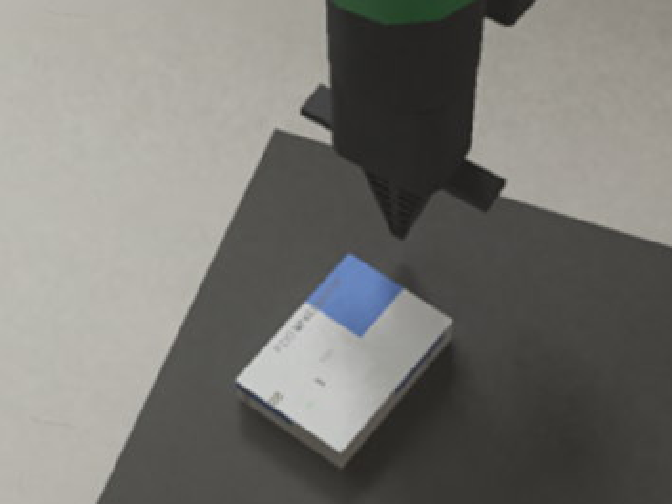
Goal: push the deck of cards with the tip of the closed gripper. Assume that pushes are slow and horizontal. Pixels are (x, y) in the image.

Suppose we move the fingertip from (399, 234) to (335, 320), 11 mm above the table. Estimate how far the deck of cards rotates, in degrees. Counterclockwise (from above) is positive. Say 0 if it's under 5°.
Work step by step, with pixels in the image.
In the image, it goes mostly down.
The center of mass is at (345, 358).
The push's line passes left of the center of mass.
Pushing down, left of the center of mass, turns it counterclockwise.
Answer: 13
